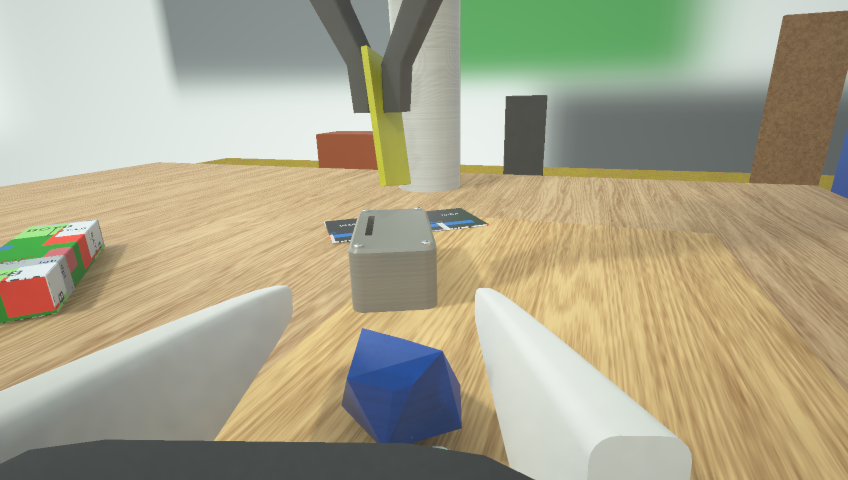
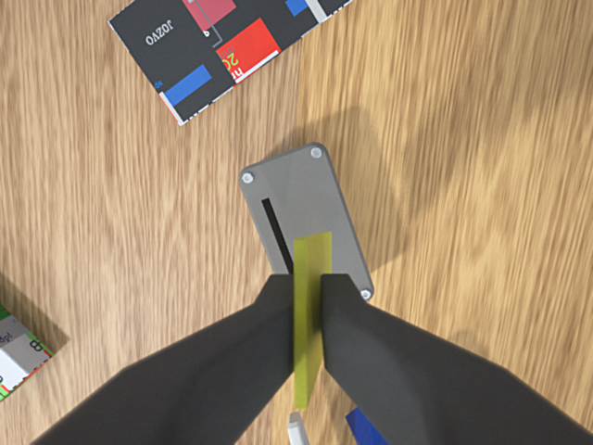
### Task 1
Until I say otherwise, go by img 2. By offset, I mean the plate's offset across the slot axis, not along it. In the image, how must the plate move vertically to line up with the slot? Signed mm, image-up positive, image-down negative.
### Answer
+11.8 mm
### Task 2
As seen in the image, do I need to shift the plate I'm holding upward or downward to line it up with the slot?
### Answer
upward
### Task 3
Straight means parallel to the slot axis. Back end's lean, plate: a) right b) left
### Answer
b
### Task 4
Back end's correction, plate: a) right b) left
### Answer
a
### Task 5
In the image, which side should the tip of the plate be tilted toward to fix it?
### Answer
Left
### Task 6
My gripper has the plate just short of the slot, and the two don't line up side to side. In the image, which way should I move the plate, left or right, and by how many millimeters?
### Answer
Left, 22.4 mm
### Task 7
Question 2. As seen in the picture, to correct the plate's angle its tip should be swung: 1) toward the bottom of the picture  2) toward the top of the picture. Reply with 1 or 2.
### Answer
2
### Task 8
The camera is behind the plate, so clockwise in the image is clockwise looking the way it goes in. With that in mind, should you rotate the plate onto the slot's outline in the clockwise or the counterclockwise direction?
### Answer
Rotate it in the counterclockwise direction.
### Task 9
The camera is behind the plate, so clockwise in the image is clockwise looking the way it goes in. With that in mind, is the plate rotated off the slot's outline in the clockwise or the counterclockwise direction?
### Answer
It's rotated off in the clockwise direction.
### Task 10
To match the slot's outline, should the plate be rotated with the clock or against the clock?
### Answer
against
